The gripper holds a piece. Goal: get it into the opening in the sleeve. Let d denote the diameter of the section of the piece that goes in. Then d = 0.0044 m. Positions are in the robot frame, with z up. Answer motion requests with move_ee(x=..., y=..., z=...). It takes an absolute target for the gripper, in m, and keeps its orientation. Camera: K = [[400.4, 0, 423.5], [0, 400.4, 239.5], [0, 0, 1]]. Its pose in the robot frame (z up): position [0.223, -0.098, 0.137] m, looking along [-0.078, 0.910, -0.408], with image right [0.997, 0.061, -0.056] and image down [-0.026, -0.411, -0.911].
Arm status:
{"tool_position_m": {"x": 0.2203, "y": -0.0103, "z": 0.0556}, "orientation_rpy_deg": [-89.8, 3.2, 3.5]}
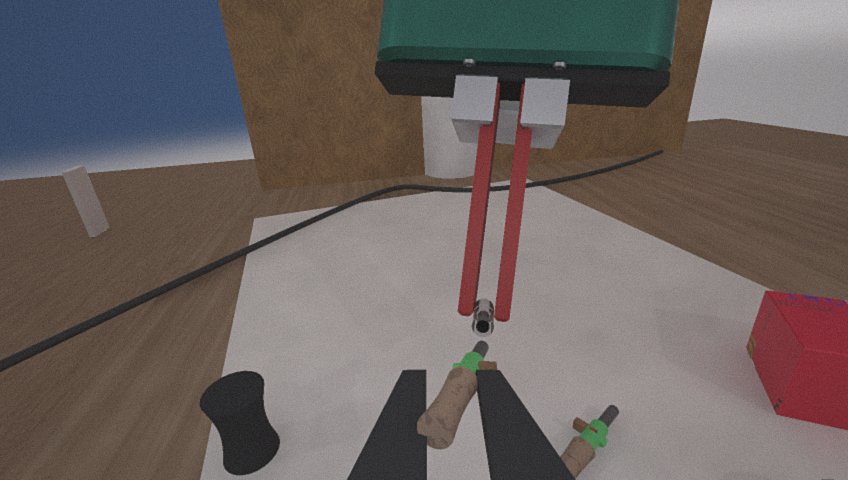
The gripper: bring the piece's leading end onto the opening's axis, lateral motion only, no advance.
move_ee(x=0.2201, y=-0.0098, z=0.0571)
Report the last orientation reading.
[-89.8, 3.2, 3.5]
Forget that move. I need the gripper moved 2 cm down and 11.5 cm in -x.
move_ee(x=0.1053, y=-0.0103, z=0.0356)
